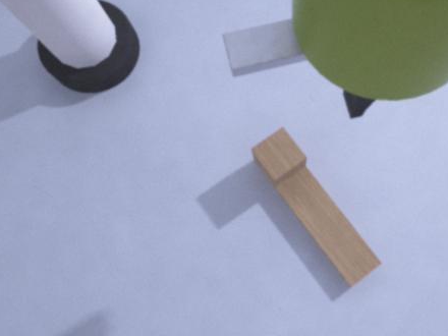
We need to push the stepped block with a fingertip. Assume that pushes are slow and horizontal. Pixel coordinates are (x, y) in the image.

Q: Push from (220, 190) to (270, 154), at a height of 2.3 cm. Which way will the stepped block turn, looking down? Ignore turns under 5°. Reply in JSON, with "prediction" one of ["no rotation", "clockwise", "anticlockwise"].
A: {"prediction": "clockwise"}
